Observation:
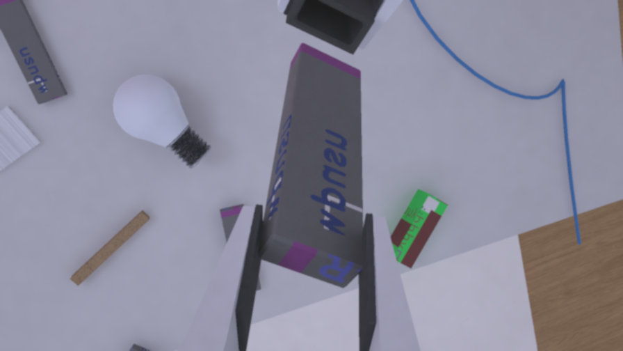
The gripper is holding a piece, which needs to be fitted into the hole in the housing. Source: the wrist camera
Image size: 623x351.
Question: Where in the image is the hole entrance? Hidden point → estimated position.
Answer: (329, 22)
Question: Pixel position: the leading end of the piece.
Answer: (325, 66)
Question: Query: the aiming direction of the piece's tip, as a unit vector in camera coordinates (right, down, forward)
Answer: [0.06, -0.68, 0.73]
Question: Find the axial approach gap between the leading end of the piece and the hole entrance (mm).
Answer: 25 mm
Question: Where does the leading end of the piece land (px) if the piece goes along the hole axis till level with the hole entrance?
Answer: (327, 27)
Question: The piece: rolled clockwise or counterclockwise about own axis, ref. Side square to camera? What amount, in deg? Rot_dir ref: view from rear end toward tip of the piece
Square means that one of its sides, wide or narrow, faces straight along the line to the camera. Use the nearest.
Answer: clockwise, 24 deg
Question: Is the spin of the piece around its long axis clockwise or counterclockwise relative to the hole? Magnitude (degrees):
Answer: 0 deg
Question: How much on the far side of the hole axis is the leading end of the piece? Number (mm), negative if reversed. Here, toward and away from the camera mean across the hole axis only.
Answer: 2
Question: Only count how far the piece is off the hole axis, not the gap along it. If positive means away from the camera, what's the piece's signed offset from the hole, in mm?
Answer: +2 mm
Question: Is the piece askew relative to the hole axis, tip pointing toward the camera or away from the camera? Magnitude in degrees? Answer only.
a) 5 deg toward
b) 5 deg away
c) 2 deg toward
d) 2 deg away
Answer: d
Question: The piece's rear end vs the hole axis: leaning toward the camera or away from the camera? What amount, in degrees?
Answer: toward, 2 deg
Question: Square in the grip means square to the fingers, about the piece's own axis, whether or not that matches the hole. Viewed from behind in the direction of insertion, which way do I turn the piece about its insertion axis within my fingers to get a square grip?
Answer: Anticlockwise
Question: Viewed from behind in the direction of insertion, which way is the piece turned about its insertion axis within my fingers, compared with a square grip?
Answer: Clockwise
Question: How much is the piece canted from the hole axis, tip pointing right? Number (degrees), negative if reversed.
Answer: 1
